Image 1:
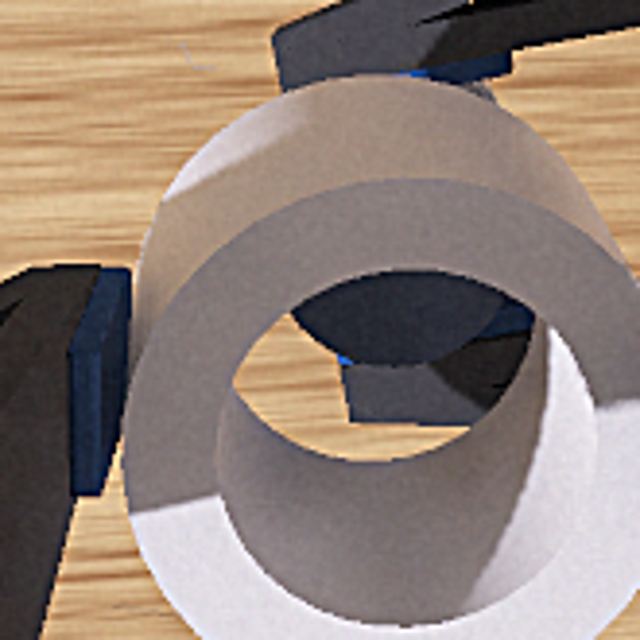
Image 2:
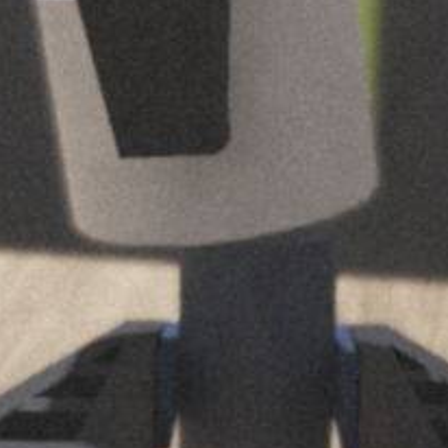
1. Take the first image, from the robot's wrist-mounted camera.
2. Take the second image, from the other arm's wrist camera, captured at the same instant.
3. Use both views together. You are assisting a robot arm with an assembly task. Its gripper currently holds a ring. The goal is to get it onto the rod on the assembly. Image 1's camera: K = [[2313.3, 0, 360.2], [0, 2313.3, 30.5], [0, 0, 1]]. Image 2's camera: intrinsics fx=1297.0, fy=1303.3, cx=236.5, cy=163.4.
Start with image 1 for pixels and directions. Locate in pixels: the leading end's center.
[375, 308]
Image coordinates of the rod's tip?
[392, 245]
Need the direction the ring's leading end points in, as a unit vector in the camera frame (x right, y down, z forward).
[-0.07, -0.22, 0.97]
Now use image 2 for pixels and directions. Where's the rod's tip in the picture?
[259, 227]
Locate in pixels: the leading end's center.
[226, 198]
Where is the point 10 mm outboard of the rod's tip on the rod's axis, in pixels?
[260, 121]
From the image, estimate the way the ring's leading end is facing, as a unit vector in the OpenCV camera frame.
[0.13, 0.96, 0.24]
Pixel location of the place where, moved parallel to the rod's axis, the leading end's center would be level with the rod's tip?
[225, 222]
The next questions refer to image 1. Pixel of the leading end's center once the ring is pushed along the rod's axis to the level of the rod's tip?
[375, 300]
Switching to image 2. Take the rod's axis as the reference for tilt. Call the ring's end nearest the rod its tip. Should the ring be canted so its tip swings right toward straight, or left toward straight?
Left
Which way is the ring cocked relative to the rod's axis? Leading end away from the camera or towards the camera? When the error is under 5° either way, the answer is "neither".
neither
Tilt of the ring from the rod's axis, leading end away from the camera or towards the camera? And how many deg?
Away, 3°
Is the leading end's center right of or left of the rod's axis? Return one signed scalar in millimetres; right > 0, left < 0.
-3.1
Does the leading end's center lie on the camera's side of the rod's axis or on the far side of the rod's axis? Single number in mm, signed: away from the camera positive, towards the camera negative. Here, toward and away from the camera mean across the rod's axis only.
1.7
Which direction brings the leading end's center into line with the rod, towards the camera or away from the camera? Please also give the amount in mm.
Towards, 1.7 mm
